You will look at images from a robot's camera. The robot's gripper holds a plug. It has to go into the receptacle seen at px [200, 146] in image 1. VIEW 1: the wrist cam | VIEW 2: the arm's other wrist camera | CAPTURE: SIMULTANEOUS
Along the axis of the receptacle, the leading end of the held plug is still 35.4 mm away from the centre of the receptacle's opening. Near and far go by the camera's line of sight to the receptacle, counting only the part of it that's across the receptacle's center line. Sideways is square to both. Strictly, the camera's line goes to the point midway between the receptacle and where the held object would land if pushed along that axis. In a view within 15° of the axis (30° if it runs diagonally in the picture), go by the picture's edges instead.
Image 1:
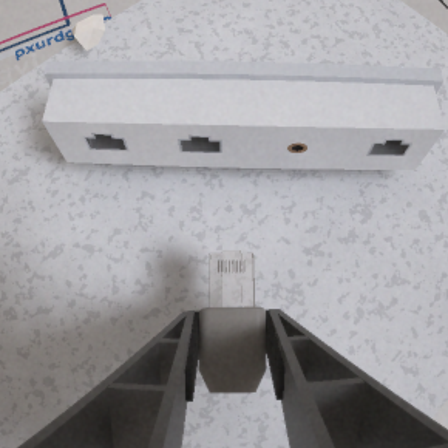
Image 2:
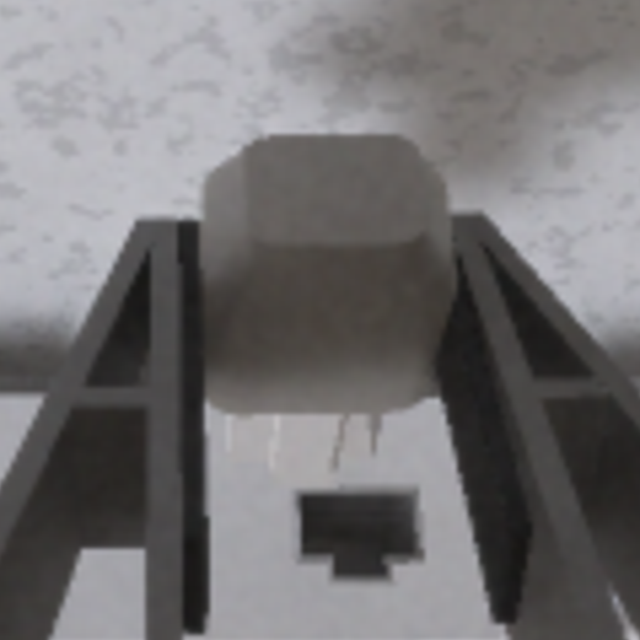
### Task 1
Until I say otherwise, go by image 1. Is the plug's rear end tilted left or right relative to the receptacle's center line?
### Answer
Right
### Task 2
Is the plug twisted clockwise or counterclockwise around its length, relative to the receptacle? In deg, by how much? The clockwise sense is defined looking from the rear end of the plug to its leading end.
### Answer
0°
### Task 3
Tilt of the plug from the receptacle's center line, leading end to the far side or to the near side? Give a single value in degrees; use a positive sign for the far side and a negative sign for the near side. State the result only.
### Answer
-1
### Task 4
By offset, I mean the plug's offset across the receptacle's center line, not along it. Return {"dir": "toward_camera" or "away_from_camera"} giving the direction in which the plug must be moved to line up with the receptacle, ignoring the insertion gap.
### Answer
{"dir": "away_from_camera"}
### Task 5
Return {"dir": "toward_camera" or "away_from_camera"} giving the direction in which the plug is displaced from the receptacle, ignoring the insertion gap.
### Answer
{"dir": "toward_camera"}
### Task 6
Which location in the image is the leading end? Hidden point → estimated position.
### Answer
x=231, y=255
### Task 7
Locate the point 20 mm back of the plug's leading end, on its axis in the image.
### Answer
x=232, y=329
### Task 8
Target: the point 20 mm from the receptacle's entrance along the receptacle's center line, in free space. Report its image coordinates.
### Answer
x=196, y=206
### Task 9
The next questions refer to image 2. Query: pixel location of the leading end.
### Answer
x=298, y=425
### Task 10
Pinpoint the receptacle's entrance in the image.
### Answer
x=357, y=525
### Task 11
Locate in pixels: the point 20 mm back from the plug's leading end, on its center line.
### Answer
x=316, y=312
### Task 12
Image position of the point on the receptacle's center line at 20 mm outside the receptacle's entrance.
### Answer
x=389, y=452
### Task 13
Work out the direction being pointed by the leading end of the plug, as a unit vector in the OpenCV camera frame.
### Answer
[0.00, 0.59, 0.81]
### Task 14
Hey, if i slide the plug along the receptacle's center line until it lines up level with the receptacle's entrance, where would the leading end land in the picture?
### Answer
x=258, y=561
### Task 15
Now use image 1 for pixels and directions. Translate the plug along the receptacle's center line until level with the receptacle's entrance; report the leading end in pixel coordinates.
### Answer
x=234, y=140
